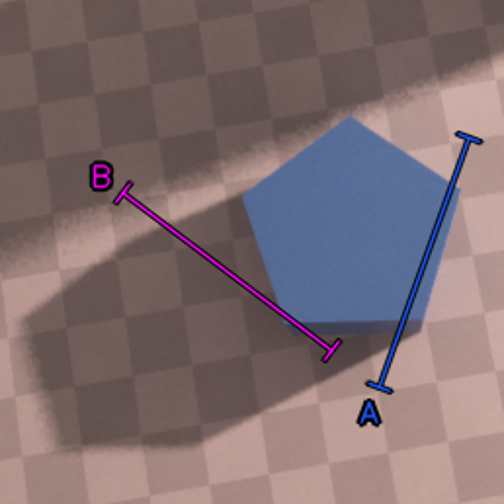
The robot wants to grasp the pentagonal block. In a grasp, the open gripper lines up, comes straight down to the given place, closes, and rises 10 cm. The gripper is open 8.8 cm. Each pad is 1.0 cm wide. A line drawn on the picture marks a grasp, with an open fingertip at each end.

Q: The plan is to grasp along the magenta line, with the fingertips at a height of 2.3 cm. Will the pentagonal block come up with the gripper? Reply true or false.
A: false
